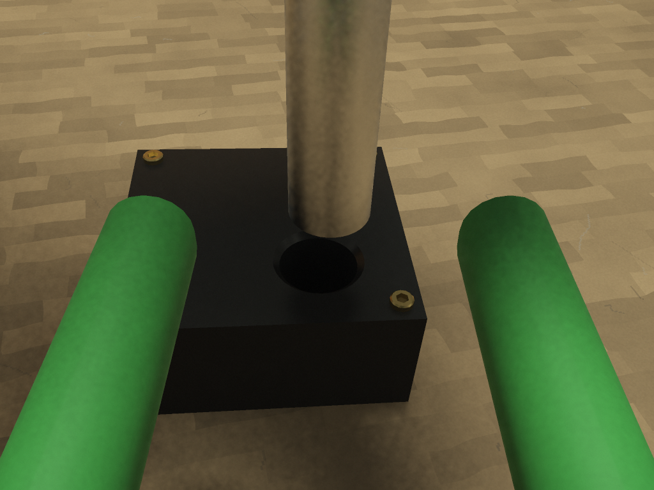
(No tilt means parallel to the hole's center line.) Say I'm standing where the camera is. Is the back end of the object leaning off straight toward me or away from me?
Toward

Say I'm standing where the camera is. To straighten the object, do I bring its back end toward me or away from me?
Away

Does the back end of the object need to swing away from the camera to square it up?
Yes

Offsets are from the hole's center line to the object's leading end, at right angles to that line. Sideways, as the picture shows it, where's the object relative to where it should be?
Too far right

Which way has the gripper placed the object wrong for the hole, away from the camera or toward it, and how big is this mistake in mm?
Away from the camera, 0.7 mm.
